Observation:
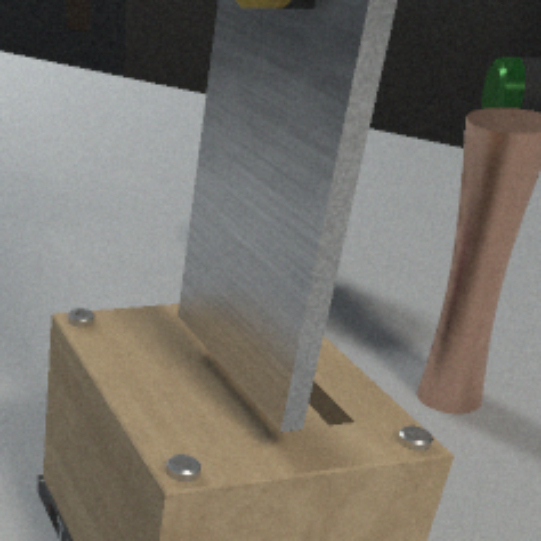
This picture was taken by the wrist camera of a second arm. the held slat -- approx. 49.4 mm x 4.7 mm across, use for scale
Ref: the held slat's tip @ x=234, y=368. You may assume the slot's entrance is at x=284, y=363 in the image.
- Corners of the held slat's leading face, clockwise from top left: x=177, y=316, x=196, y=314, x=302, y=430, x=280, y=432
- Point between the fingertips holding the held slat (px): x=291, y=8
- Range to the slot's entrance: 22.6 cm
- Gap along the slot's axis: 5.5 mm
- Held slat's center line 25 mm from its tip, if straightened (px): x=253, y=253
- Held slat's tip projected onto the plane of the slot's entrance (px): x=230, y=391

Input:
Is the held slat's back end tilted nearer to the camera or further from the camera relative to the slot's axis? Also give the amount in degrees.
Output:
0°

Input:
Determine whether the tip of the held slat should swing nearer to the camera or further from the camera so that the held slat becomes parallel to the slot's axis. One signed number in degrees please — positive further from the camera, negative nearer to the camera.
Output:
0

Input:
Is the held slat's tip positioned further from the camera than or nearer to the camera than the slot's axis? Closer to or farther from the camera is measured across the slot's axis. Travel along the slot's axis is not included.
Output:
Nearer

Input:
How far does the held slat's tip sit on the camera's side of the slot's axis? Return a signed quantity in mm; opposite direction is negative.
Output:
16.3
